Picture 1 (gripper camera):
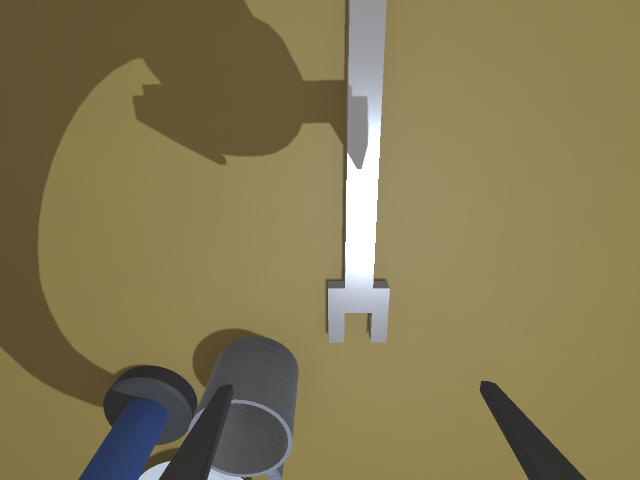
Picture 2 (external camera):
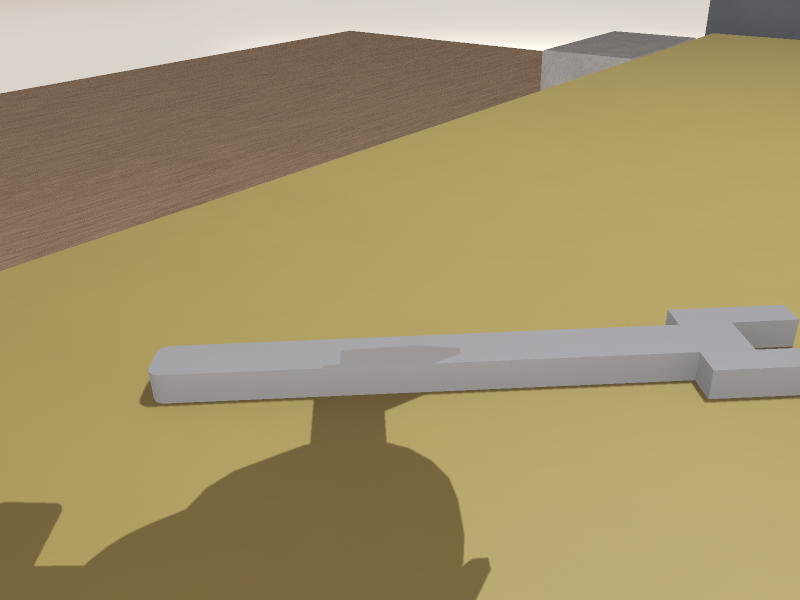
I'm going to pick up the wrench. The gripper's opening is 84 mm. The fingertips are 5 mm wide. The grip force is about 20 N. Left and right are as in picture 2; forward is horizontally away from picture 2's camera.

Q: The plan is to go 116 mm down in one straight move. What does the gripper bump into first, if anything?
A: Nothing
